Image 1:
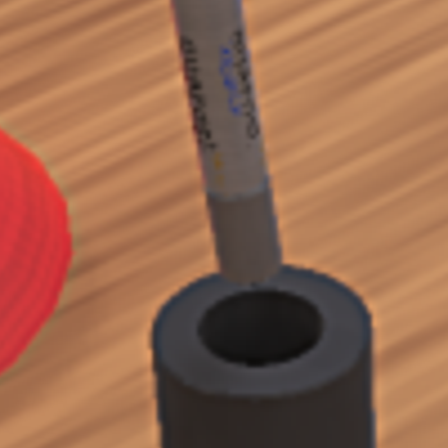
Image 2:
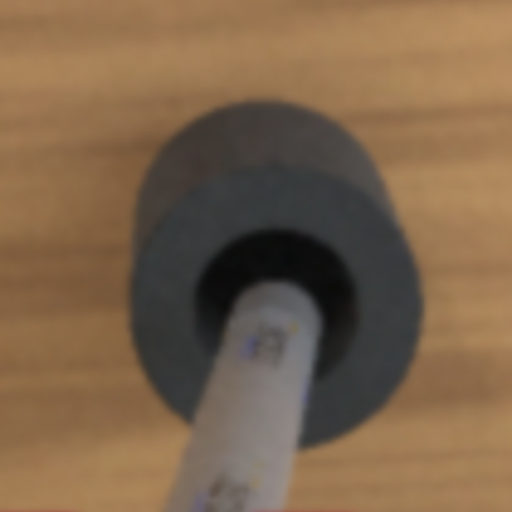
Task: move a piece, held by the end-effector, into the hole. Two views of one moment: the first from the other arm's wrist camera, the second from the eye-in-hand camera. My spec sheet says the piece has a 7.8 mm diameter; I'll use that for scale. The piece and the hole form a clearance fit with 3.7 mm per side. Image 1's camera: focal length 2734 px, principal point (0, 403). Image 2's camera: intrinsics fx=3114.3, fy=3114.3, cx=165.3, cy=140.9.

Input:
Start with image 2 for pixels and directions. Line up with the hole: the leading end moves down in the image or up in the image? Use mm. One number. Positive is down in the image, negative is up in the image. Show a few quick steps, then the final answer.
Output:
Leading end at (275, 323), hole at (276, 310)
Gap along the axis ≈ 8.4 mm
Pushed straight in, it lands at (272, 303)
Its miss has a component of 7.4 px up in the image
Scale that way ≈ 10.89 px/mm
Offset = 7.4 / 10.89 = 0.7 mm
So: 0.7
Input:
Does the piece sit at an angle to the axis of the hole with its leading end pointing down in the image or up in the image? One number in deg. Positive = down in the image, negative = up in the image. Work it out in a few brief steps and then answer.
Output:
Leading end at (275, 323)
50 mm back along its center line: (238, 458)
If it were straight, that would be at (299, 475)
The difference has a component of 15.6 px up in the image
At about 13.6 px/mm, that's 15.6 / 13.6 = 1.1 mm
Its rear end leans asin(1.1 / 50) = 1° that way, so its leading end points down in the image
So: 1
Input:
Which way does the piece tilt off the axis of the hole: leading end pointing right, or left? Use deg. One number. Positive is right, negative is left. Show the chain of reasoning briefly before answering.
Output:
Leading end at (275, 323)
50 mm back along its center line: (238, 458)
If it were straight, that would be at (299, 475)
The difference has a component of 61.6 px left
At about 14.01 px/mm, that's 61.6 / 14.01 = 4.4 mm
Its rear end leans asin(4.4 / 50) = 5° that way, so its leading end points right
So: 5
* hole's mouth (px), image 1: (260, 327)
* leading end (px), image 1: (251, 269)
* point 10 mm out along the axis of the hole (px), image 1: (257, 259)
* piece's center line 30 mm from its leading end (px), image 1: (215, 59)
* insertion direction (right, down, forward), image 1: [0.11, 0.77, 0.62]
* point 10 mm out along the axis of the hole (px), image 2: (280, 335)
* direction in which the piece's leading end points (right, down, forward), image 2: [0.09, -0.14, 0.99]
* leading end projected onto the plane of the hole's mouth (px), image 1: (255, 325)
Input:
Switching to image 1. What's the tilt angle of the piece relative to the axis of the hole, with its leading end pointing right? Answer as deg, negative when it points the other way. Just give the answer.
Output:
5
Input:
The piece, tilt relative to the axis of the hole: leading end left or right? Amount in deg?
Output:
right, 5°
